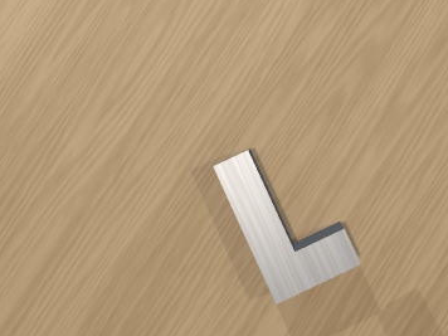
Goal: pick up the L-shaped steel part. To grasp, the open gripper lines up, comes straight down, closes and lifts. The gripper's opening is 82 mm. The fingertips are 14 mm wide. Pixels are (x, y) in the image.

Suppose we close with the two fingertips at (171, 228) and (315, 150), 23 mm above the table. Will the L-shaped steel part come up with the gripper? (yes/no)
no
